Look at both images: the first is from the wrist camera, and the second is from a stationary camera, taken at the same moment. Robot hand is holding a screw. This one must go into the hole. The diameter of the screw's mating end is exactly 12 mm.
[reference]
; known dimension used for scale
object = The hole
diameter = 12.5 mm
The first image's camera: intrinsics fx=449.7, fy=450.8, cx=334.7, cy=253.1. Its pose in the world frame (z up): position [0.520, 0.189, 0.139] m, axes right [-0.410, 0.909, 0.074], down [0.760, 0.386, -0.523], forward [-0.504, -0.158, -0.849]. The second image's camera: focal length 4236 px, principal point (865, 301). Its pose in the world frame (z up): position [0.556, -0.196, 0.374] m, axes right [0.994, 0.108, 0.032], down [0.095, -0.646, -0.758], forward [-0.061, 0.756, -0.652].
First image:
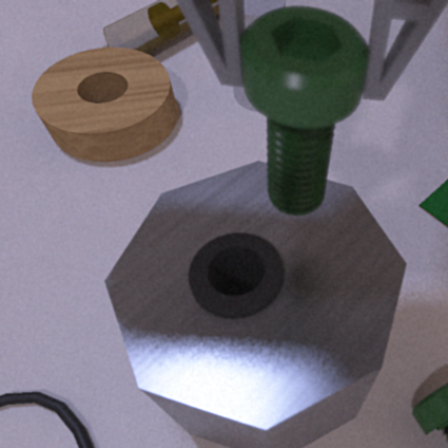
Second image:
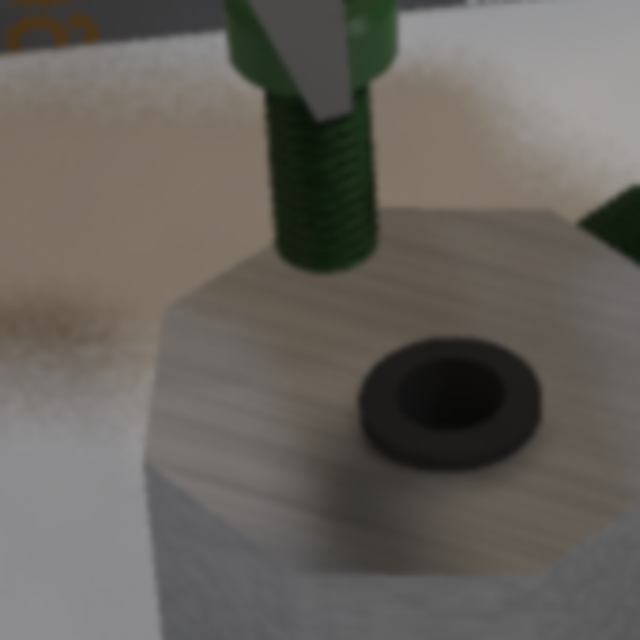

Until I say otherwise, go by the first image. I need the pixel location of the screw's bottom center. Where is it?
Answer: (296, 194)
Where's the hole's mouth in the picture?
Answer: (236, 270)
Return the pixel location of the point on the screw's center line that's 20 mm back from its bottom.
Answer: (301, 120)
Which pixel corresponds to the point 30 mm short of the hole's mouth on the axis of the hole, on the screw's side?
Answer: (215, 180)
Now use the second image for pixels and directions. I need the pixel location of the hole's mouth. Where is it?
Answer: (450, 394)
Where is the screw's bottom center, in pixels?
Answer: (327, 244)
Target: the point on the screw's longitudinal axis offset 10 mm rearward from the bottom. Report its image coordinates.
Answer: (322, 173)
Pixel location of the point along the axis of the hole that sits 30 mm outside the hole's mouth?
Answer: (441, 189)
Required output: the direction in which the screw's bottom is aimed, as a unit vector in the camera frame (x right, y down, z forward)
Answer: [-0.03, 0.78, 0.62]
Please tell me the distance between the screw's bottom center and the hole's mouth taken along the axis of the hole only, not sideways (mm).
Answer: 14.3
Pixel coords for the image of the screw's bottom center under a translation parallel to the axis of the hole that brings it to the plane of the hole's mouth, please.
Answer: (333, 340)
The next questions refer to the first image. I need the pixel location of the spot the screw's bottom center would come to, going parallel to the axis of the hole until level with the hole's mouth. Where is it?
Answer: (296, 232)
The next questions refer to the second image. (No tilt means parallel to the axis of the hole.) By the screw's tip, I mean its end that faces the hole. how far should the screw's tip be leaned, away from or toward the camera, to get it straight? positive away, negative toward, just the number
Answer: +2°
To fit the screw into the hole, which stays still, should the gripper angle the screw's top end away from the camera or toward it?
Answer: Angle the top end 2 degrees toward the camera.
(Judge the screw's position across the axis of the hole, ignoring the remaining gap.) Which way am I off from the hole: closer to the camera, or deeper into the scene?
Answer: Deeper into the scene.
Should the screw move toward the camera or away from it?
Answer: toward
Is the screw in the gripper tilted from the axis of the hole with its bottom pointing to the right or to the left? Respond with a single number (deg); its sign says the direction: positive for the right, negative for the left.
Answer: 0
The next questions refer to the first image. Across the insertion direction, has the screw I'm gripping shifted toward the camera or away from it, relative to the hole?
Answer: It has shifted away from the camera.
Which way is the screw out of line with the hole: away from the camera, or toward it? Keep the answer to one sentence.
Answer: It is out of line away from the camera.
